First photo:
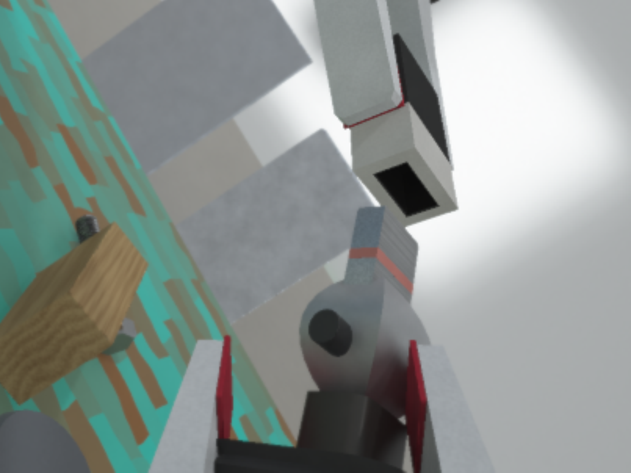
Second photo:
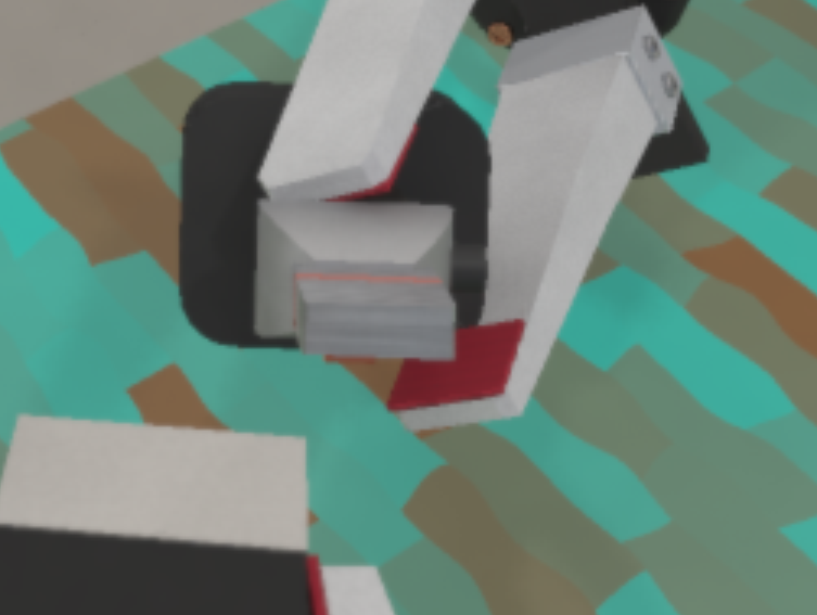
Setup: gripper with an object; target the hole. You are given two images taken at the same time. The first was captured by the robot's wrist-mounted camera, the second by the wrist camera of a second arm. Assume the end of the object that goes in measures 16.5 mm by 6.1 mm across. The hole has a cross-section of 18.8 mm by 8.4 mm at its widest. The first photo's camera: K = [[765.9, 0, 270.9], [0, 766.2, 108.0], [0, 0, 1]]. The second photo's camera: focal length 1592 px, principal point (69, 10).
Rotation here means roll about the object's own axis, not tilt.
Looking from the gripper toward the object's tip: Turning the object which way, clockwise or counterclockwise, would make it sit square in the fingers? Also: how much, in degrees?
clockwise, 31°
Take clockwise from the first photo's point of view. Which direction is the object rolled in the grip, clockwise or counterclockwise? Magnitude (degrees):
counterclockwise, 31°
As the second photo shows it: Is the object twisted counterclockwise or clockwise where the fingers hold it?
clockwise
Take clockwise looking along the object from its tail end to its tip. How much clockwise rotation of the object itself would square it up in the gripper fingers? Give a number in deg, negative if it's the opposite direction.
31
